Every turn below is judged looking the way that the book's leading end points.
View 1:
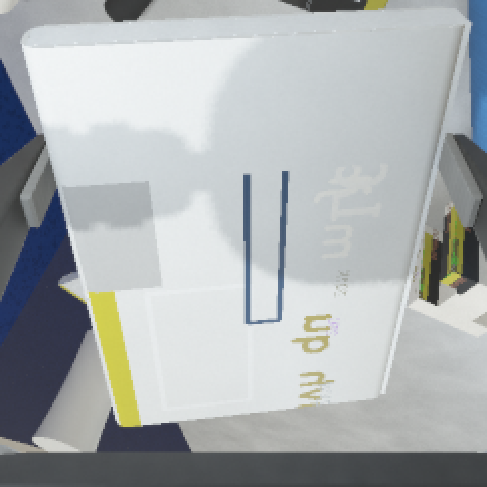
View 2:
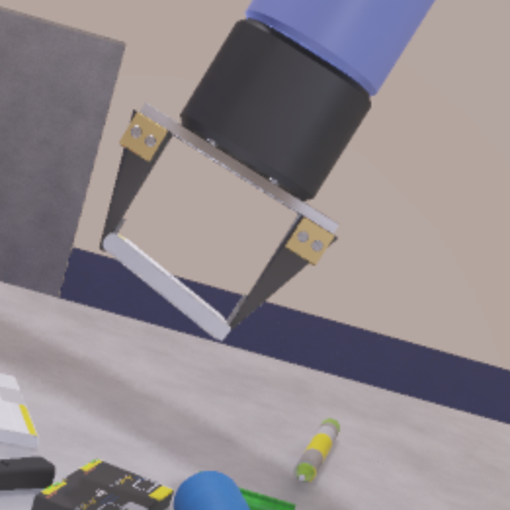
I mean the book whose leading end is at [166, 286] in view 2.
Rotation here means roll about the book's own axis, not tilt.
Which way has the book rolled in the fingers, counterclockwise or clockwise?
counterclockwise
